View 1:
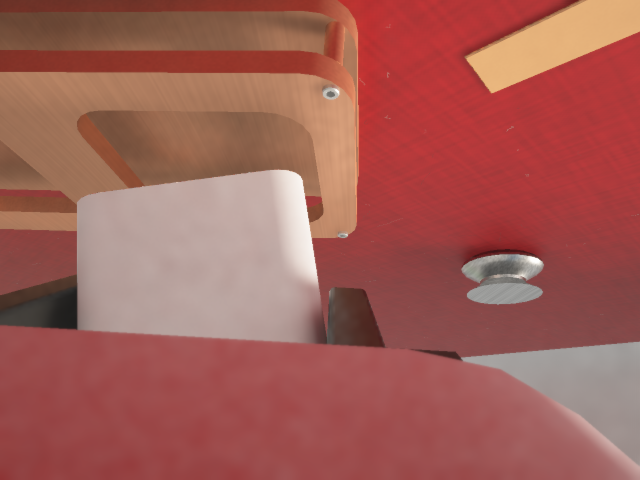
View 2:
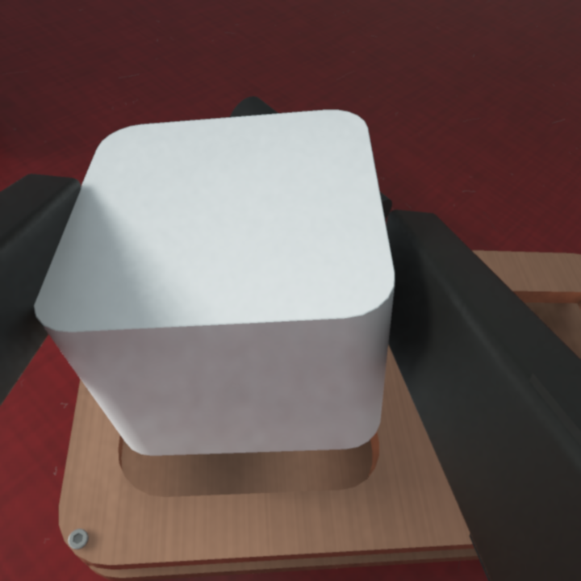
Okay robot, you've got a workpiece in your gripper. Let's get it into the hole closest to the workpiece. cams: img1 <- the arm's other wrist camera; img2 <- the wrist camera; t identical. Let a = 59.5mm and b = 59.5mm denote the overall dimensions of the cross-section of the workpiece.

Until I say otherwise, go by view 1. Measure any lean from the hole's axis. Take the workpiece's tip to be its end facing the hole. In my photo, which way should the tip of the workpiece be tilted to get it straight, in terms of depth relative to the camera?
Away from the camera

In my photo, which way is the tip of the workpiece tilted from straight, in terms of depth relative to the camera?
Toward the camera

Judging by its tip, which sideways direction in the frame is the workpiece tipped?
Left

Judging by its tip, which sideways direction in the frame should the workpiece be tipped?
Right

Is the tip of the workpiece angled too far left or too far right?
Too far left

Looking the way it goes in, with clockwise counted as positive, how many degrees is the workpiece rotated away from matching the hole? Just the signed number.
+5
